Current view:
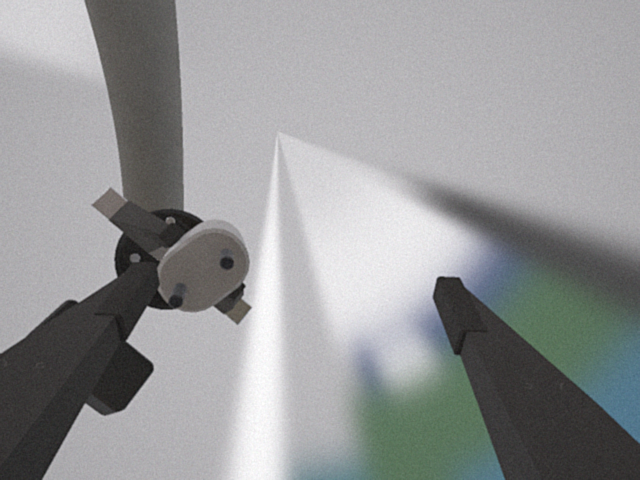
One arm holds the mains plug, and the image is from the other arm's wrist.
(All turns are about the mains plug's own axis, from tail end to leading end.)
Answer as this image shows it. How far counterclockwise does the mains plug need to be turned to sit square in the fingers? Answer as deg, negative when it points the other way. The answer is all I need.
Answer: 9.3
